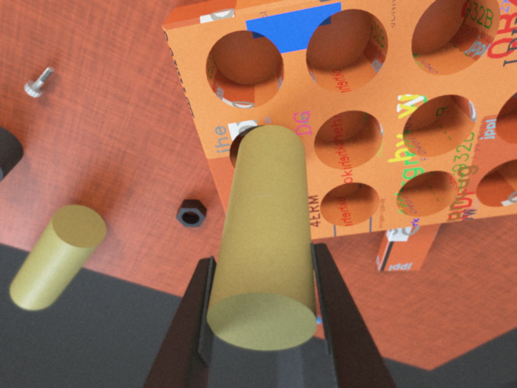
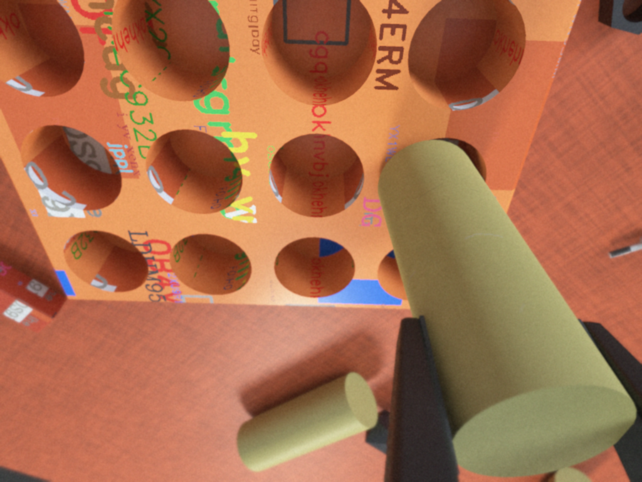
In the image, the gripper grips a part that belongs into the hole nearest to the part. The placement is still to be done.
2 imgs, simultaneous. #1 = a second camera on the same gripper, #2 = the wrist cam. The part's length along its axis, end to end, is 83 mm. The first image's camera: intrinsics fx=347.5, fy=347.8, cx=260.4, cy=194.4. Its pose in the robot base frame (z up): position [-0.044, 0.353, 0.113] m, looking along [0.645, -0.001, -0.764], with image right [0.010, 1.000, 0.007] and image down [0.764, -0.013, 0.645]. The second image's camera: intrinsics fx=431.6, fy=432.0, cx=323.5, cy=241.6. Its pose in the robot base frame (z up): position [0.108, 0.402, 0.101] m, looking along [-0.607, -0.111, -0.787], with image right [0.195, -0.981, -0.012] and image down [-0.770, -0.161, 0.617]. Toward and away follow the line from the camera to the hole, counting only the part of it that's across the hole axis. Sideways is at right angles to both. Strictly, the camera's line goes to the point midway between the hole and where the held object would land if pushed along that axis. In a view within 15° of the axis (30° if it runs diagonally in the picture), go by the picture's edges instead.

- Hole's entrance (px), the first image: (262, 154)
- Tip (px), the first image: (271, 154)
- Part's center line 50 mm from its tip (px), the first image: (266, 235)
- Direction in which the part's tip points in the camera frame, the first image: [0.06, -0.65, 0.76]
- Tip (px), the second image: (424, 184)
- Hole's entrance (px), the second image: (437, 182)
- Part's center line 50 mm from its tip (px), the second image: (476, 296)
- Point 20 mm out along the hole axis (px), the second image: (451, 217)
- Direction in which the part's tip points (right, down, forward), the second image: [-0.05, -0.62, 0.78]
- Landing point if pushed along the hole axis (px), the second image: (424, 182)
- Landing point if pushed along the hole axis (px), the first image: (271, 153)
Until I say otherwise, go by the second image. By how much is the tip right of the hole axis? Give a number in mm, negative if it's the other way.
-3.9
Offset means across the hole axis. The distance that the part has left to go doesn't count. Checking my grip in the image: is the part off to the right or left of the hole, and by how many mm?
Left, 3.9 mm
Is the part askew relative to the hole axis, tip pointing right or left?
Left
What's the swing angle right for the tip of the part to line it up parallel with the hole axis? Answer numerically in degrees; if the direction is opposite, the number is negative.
3
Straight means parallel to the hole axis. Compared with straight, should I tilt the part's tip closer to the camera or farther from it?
Farther from the camera.
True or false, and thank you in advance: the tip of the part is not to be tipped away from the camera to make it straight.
False
